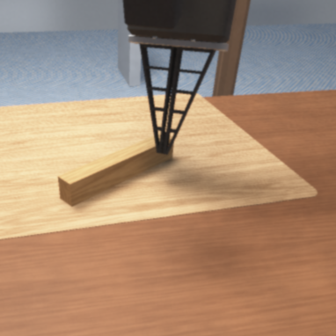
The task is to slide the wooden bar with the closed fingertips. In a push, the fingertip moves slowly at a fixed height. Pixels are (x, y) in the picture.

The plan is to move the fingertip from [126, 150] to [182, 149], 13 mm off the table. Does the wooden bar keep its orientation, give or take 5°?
No.
